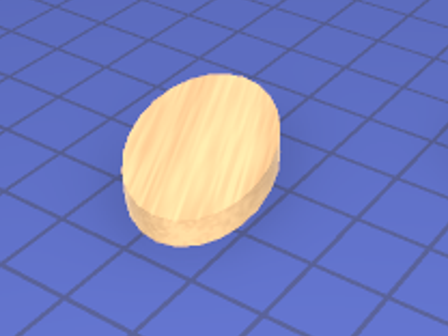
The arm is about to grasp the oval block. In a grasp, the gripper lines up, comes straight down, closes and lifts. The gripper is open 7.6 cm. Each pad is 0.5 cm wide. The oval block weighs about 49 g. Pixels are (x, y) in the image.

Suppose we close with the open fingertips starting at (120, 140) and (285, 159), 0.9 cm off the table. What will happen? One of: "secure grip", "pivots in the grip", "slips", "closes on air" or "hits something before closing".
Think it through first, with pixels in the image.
Way in: clear.
The fingers overlap it by 0.5 cm from their tips.
Width at the pads: 6.6 cm
Once gripped, the pads press on it head-on.
Weight: about 49 g
Center of mass: (203, 152), 0.1 cm horizontally from the middle of where it's gripped
The pads can hold that.
Answer: secure grip
